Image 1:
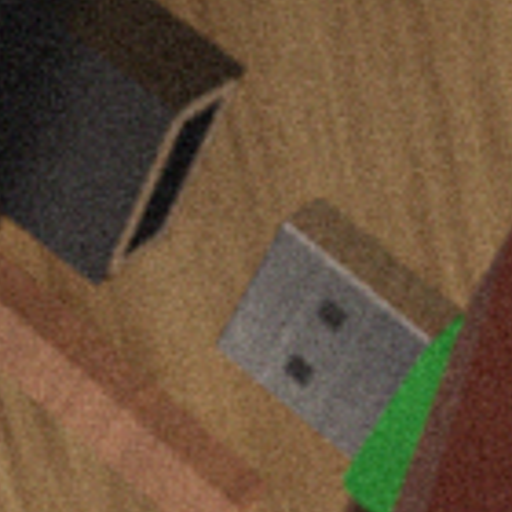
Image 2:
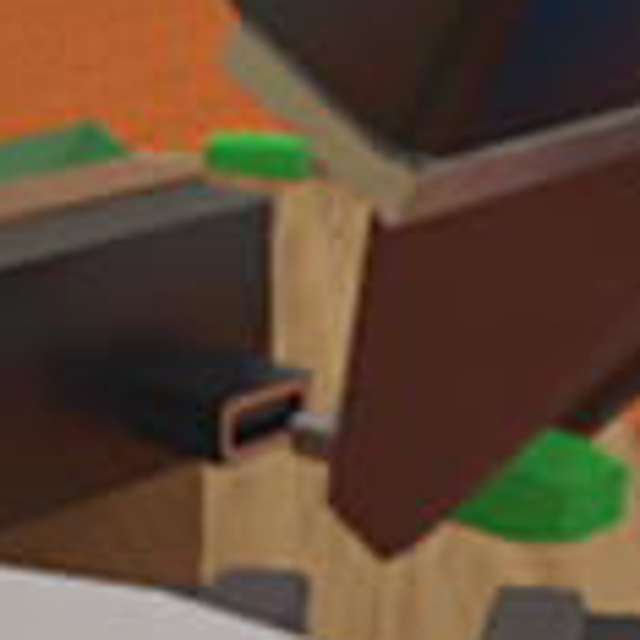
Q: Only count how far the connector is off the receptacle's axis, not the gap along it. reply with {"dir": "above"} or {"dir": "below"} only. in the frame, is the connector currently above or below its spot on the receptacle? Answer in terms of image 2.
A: {"dir": "above"}
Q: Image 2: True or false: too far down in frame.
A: False
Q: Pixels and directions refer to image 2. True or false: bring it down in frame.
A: True
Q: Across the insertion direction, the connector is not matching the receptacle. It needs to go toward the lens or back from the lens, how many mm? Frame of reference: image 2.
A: Back from the lens, 0.7 mm.
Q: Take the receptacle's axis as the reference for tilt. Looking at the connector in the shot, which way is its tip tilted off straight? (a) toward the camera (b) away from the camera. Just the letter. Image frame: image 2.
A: b
